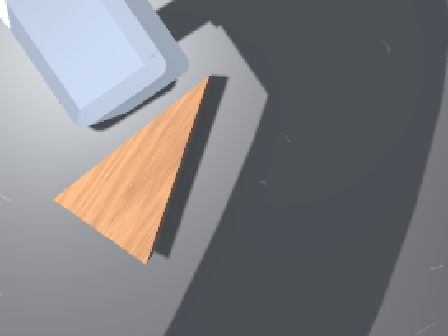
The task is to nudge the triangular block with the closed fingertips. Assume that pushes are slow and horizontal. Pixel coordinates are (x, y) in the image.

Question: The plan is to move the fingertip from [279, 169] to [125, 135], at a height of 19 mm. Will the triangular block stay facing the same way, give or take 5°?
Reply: No.
